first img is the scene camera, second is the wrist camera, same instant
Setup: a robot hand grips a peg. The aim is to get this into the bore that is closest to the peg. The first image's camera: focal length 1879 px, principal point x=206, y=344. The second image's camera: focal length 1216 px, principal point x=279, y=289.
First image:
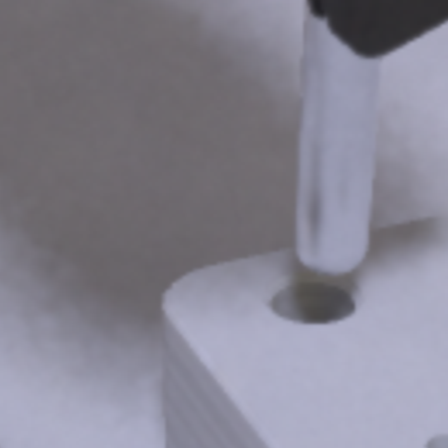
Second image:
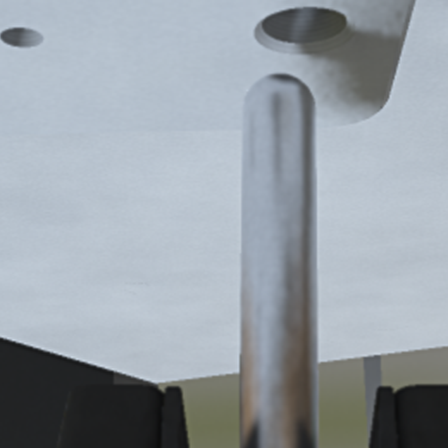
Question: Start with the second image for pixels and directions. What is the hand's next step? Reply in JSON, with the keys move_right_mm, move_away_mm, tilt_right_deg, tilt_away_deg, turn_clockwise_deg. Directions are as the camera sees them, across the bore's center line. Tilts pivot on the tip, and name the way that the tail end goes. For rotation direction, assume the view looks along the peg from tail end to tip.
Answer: {"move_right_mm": 3.0, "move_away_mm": -0.2, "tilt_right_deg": 2, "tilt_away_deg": 0, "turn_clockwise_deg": 0}
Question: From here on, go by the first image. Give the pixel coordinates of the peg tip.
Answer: x=329, y=269
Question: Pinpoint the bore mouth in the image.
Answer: x=313, y=297
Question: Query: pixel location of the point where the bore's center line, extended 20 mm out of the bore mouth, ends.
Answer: x=318, y=136
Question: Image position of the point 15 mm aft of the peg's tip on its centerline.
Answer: x=336, y=148
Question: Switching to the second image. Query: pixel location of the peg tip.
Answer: x=279, y=77
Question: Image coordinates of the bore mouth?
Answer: x=304, y=31
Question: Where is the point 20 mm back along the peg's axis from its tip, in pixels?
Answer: x=279, y=252
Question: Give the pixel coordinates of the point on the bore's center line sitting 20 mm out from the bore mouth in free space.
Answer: x=312, y=203
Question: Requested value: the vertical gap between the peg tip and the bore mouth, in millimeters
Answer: 5.2
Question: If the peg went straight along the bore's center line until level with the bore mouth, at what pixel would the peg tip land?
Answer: x=277, y=33
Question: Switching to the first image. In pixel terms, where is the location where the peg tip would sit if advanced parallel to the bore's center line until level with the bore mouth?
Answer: x=327, y=309
